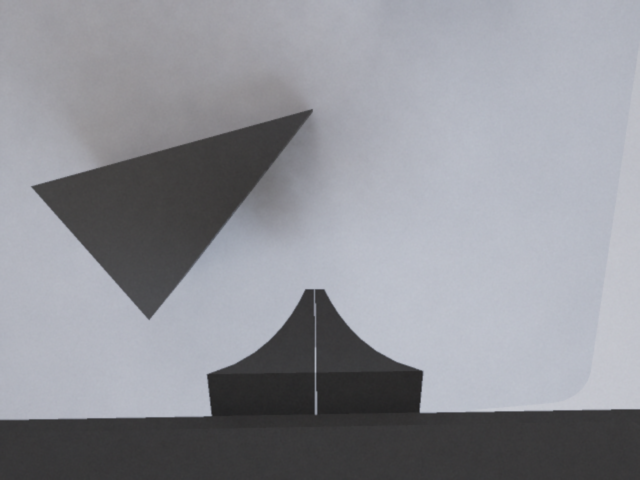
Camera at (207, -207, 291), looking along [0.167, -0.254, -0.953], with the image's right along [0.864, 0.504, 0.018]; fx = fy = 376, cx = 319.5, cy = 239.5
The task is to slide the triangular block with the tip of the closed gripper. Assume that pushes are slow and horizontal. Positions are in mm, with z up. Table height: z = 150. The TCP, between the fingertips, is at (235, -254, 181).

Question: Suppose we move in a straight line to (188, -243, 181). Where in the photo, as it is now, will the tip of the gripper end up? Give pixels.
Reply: (196, 198)

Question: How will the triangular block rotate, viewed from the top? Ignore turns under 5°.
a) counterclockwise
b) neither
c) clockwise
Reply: a

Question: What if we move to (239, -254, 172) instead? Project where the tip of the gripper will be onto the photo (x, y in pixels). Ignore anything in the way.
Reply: (324, 290)
